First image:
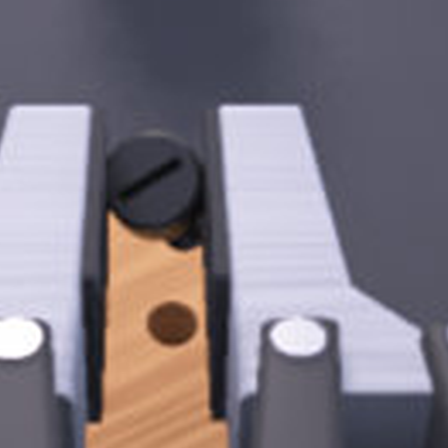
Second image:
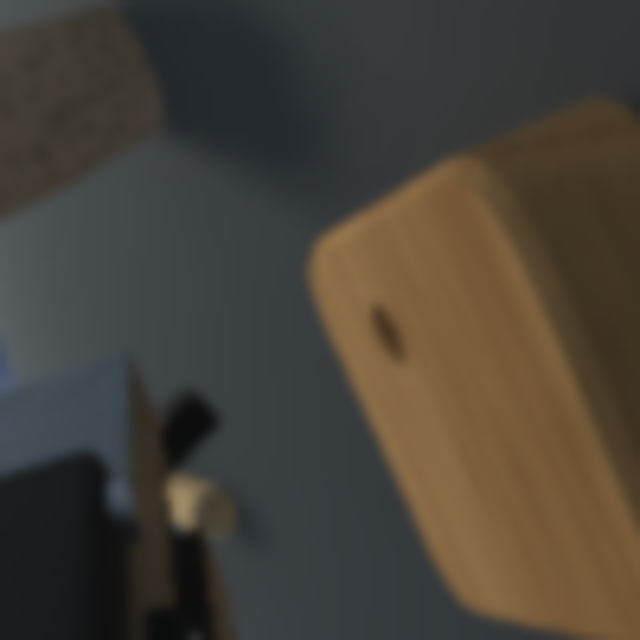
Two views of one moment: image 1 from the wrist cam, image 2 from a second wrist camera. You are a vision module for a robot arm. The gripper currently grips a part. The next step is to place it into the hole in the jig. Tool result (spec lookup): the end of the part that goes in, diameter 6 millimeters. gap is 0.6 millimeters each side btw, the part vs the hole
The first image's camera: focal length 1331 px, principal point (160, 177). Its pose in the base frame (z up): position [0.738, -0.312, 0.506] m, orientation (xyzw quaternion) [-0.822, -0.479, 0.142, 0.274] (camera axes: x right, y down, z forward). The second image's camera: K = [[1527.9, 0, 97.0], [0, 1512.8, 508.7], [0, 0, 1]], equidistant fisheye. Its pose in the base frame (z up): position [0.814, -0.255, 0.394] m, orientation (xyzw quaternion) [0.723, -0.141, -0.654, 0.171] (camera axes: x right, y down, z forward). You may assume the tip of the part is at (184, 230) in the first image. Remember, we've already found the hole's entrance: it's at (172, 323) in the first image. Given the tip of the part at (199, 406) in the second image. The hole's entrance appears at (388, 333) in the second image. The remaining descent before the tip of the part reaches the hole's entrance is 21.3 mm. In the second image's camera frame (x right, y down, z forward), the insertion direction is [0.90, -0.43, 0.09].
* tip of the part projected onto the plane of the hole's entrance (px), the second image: (380, 321)
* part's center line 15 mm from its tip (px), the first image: (164, 200)
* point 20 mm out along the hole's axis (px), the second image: (218, 413)

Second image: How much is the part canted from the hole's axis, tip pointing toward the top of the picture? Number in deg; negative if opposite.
20.4

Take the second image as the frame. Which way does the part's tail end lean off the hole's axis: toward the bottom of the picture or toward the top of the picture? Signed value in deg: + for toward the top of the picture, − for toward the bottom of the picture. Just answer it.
-20.4

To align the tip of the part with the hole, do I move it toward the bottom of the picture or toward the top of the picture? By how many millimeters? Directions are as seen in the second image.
1.4 mm down

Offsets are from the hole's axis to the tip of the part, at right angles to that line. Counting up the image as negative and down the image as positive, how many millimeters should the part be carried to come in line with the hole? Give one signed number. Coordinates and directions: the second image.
+1.4 mm
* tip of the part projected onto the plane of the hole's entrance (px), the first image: (178, 315)
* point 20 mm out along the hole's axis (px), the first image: (178, 245)
